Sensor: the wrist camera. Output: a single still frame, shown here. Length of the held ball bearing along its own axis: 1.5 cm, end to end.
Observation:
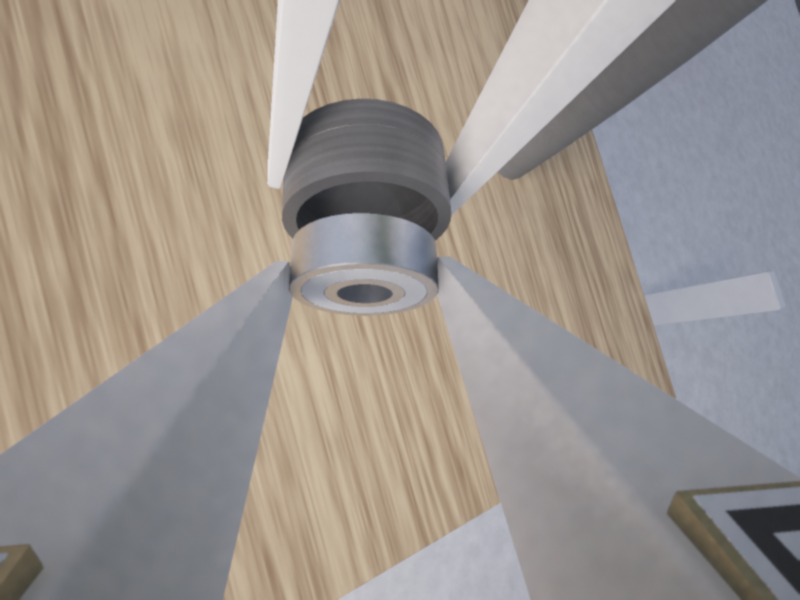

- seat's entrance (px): [368, 224]
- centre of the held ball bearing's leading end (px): [365, 251]
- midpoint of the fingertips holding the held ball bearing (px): [364, 274]
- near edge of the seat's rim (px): [366, 181]
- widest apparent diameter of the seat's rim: 142 px
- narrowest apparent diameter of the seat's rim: 73 px
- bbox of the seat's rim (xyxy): [295, 181, 438, 255]
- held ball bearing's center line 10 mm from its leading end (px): [364, 280]
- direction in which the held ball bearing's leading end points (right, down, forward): [-0.02, -0.95, 0.32]
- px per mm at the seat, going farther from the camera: 1.6
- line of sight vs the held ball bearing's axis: 64°
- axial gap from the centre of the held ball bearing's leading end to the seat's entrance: 10 mm
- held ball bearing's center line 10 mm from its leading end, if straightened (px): [366, 280]
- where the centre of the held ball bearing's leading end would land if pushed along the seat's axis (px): [364, 222]
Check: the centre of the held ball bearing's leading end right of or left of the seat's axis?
left
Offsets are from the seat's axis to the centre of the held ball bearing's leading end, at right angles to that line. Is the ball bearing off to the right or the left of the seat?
It's off to the left.
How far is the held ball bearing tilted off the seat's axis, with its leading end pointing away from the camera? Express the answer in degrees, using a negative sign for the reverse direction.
0
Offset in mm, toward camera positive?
1 mm
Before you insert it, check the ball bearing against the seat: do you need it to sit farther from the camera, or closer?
Farther
